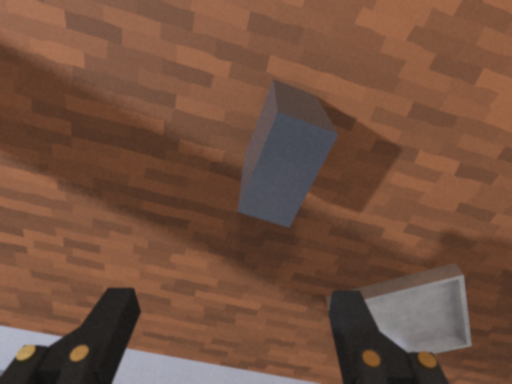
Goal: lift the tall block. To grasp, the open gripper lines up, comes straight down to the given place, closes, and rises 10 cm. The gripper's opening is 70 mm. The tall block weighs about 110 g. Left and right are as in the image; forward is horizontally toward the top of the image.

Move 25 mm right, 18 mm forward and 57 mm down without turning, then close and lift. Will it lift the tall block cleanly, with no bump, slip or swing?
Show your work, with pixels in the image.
Open fingertips: (220, 181) and (363, 182)
Their height above the table: 77 mm
Way in: clear.
Between the pads: nothing. They close 4 mm short of it.
Answer: No.

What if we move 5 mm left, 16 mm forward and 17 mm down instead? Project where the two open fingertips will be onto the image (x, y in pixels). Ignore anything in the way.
(130, 237) and (313, 239)

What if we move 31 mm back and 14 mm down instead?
(161, 321) and (316, 323)

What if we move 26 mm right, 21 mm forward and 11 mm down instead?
(209, 236) and (405, 238)

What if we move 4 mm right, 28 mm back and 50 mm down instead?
(186, 262) and (314, 263)
